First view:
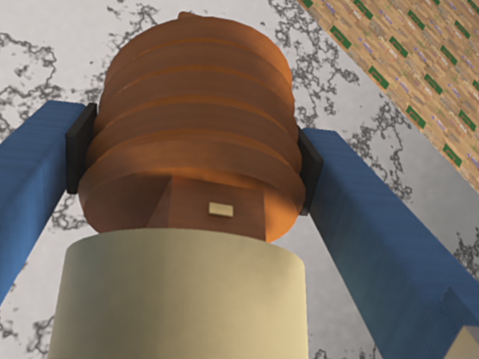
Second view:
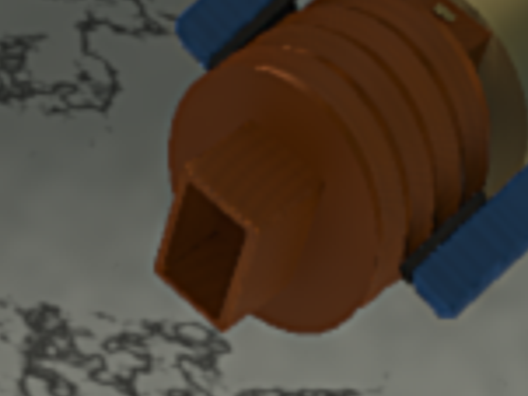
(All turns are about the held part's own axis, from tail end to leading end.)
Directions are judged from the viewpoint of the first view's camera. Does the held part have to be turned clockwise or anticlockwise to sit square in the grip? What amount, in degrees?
anticlockwise, 9.3°
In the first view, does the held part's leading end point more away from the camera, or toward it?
away
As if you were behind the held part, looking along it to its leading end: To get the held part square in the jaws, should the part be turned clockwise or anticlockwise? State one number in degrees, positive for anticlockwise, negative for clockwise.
9.3
